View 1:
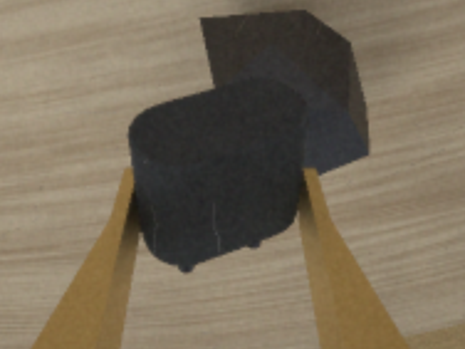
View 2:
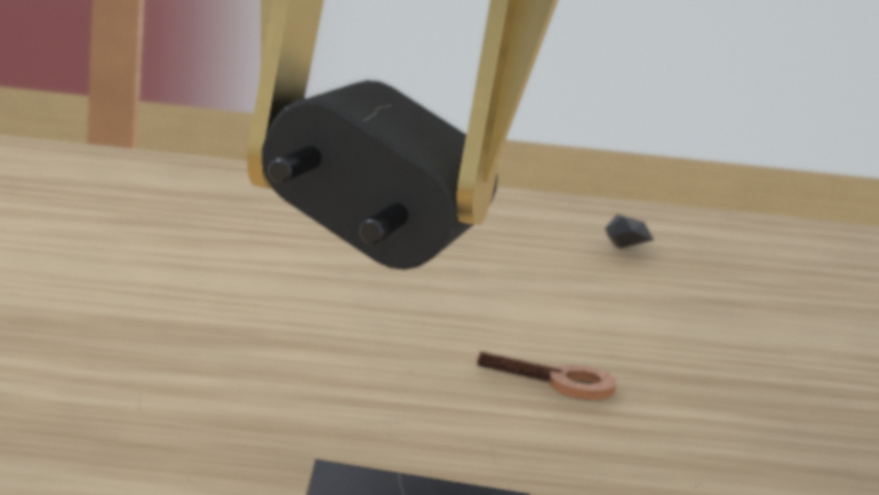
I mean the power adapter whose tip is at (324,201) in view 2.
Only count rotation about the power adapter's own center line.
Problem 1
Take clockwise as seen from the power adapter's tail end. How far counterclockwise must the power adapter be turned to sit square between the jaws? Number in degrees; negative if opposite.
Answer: -24

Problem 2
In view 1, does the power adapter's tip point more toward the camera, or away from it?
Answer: Away

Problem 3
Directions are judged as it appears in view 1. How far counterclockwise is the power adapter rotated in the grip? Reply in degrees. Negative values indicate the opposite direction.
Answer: 24

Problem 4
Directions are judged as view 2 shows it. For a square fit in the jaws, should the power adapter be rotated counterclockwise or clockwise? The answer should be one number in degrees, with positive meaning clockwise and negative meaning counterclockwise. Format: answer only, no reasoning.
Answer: -24

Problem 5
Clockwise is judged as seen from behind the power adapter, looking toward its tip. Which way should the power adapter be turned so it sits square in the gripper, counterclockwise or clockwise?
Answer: Clockwise

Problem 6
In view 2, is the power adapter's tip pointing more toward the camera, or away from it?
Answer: Toward
